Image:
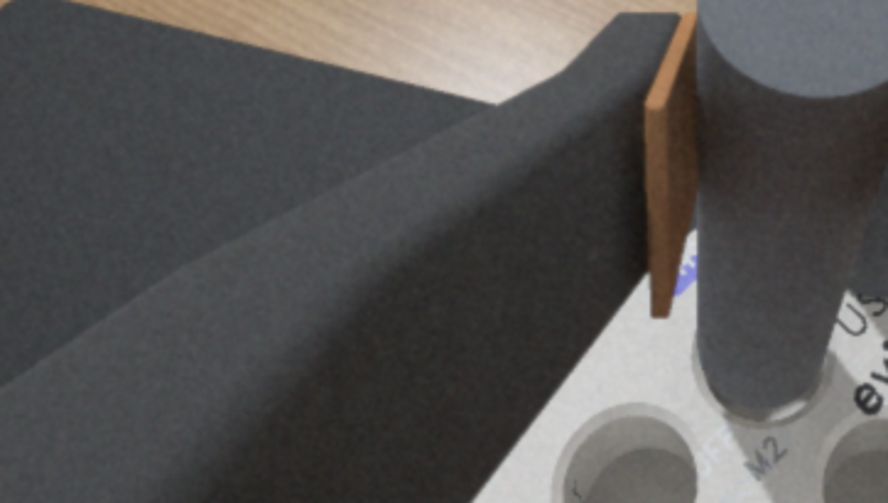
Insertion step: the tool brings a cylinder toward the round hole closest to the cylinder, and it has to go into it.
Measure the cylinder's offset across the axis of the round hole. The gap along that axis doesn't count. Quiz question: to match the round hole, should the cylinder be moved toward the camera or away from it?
Away from it
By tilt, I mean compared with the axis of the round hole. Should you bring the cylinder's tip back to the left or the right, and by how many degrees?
The right, 4°
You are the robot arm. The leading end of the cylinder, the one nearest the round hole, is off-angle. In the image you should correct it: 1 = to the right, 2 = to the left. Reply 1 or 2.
1
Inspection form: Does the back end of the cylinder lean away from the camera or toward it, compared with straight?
The back end leans 2° toward the camera.
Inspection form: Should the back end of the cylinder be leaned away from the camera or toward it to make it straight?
The back end should be leaned 2° away from the camera.
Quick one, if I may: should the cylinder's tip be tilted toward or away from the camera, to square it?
Toward
